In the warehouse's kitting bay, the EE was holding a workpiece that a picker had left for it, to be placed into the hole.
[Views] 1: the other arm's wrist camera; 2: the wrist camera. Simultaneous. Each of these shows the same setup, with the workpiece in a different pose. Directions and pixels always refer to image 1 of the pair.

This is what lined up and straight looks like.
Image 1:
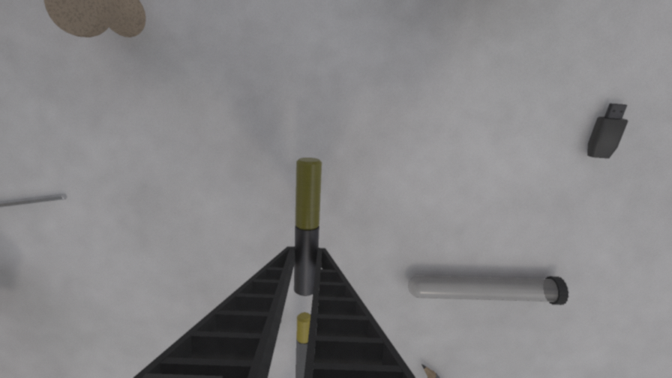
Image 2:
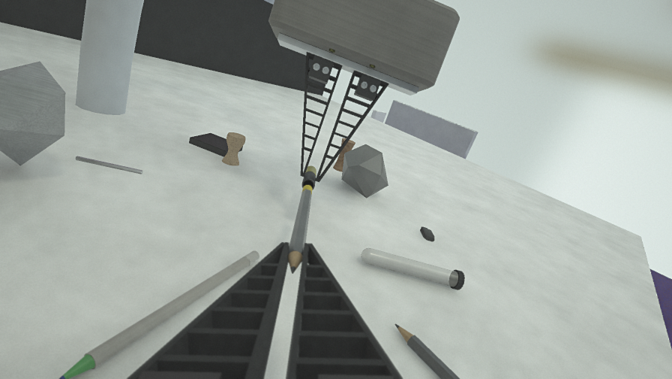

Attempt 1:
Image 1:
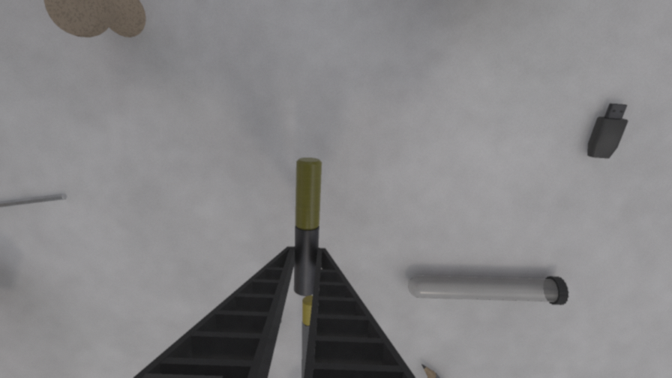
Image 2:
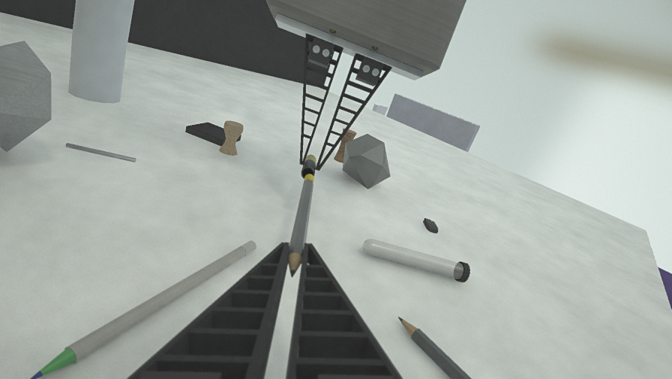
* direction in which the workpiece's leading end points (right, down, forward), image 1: [0.04, -0.94, -0.34]

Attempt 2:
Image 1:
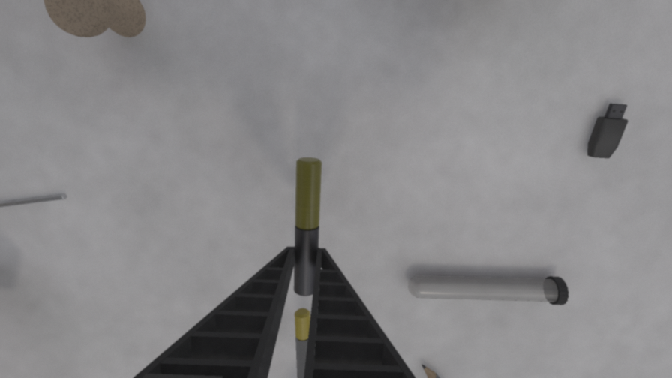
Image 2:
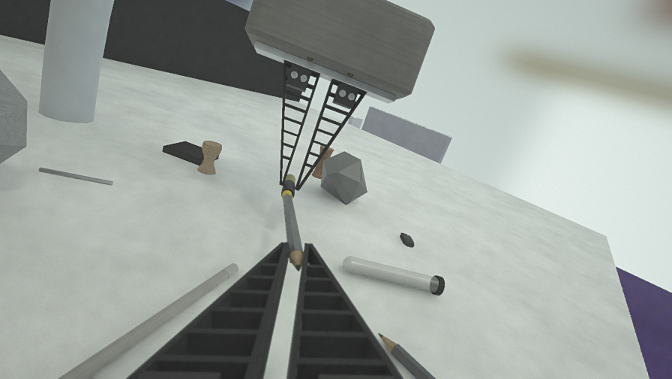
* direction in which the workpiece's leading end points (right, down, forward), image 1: [-0.01, -0.97, -0.25]

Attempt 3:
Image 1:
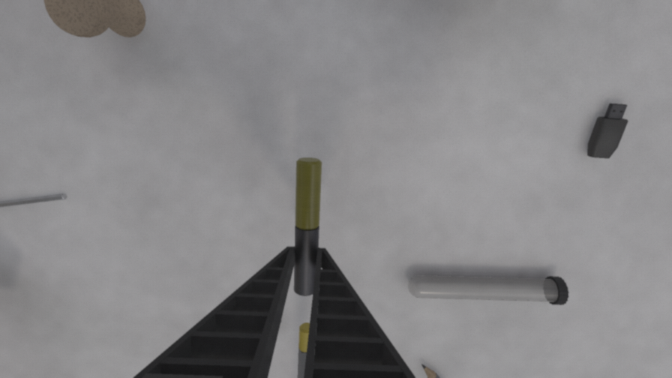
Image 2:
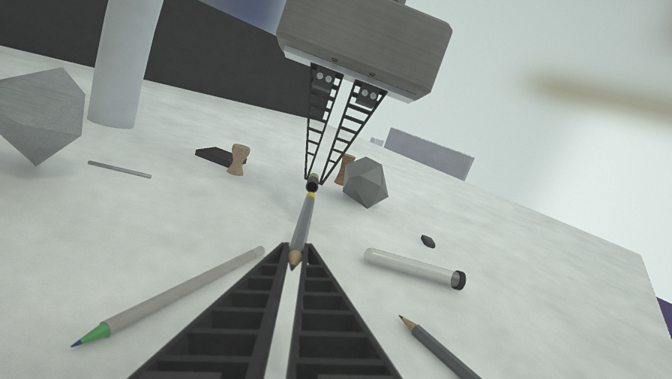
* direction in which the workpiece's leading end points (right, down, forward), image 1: [0.06, -0.94, -0.32]
